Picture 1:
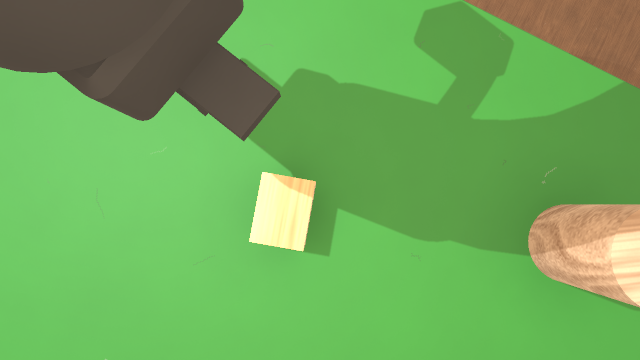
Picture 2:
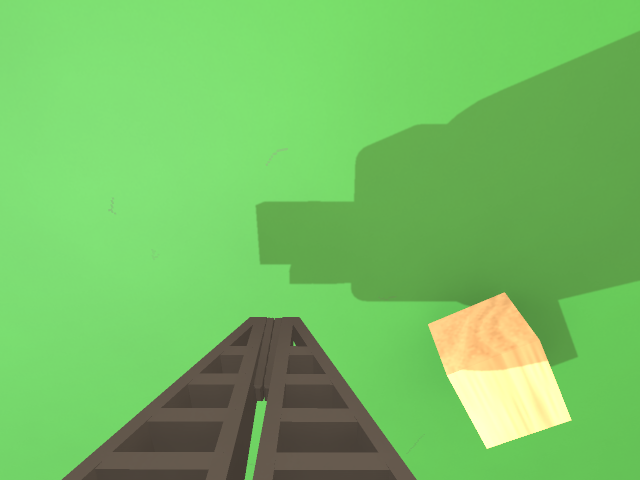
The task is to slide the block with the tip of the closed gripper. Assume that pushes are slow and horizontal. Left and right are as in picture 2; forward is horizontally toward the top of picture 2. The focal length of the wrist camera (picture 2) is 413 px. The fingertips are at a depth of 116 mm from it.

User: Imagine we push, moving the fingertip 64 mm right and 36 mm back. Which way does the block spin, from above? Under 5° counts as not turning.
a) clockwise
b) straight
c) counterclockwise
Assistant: c

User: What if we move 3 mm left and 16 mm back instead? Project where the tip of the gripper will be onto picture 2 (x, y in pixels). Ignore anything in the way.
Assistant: [266, 368]

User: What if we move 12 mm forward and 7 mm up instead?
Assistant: [270, 303]

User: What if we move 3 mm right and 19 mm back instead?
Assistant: [288, 376]
